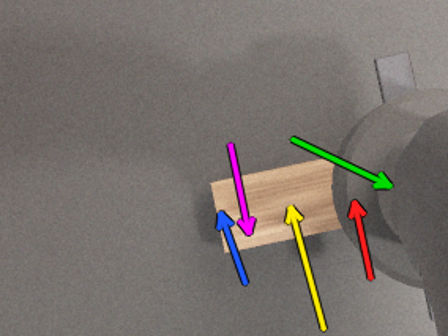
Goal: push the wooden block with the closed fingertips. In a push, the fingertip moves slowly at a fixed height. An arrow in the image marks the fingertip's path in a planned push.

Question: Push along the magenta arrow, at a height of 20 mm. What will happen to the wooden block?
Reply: It slides, and turns counterclockwise by about 40° (seen from above).
